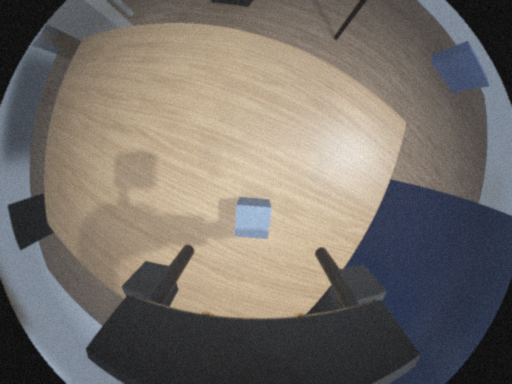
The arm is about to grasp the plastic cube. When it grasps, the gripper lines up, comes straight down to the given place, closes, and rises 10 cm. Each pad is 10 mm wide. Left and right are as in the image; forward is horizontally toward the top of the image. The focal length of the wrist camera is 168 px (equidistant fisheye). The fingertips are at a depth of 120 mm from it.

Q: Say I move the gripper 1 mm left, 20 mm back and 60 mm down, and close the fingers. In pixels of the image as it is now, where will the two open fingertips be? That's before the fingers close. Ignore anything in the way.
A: (214, 237) and (295, 239)

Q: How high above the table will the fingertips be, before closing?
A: 19 mm

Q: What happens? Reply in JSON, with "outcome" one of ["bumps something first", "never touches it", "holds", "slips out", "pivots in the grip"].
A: {"outcome": "never touches it"}

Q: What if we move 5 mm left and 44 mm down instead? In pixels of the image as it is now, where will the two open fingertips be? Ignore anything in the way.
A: (205, 227) and (296, 229)

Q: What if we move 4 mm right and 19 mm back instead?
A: (203, 268) and (315, 270)

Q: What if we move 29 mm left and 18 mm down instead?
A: (172, 236) and (274, 242)

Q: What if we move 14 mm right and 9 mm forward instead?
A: (210, 240) and (331, 240)
